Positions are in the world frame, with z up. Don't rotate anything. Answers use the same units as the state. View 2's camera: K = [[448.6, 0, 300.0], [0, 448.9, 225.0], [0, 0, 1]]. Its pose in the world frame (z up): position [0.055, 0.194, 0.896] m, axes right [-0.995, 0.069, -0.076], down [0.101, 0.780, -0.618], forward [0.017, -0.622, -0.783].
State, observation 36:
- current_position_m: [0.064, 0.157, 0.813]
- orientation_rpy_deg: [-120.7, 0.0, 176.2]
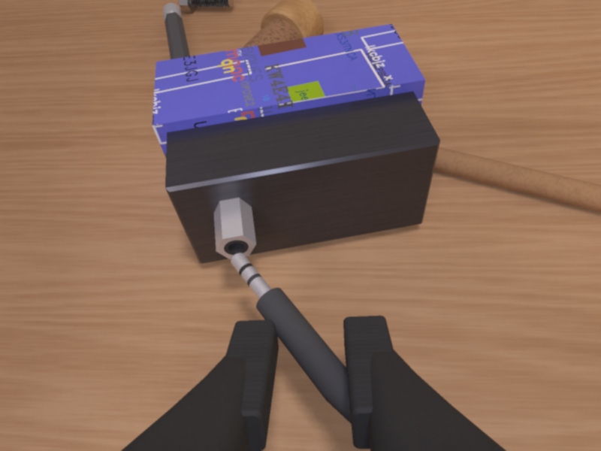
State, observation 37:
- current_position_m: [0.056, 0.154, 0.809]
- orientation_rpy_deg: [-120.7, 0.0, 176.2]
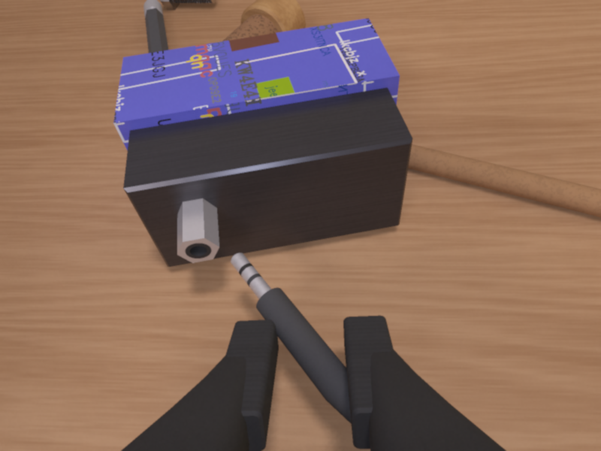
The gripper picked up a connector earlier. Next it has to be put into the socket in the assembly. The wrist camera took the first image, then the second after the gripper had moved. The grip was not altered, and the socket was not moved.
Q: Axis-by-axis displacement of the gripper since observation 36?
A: [-0.008, -0.003, -0.004]
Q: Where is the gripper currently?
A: [0.056, 0.154, 0.809]
